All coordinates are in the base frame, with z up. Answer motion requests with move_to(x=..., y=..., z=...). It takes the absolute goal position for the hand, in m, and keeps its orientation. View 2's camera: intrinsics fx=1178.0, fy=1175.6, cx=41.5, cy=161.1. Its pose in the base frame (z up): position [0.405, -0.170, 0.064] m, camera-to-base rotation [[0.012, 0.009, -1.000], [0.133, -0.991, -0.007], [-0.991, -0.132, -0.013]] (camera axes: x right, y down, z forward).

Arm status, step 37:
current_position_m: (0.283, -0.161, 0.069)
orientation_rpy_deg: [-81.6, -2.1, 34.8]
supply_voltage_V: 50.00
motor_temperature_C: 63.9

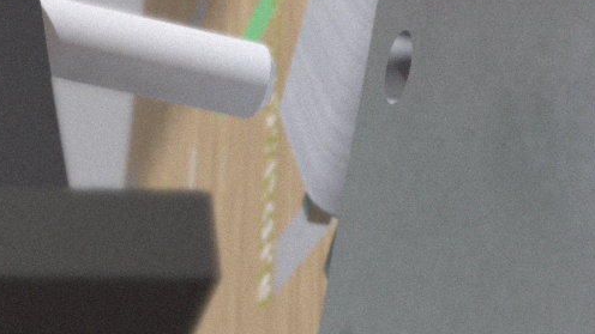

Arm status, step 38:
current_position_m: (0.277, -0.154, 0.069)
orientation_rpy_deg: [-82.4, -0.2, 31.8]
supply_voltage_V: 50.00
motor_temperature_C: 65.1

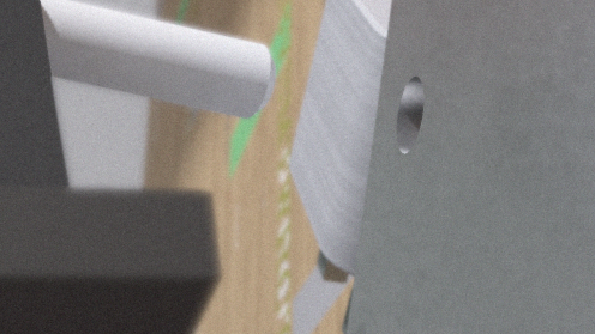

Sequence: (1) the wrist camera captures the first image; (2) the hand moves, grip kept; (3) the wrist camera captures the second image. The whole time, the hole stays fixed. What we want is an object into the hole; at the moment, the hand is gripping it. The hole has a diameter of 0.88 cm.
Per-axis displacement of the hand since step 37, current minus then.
(-0.006, 0.007, 0.000)
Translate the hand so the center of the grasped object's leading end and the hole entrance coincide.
move_to(x=0.277, y=-0.155, z=0.052)
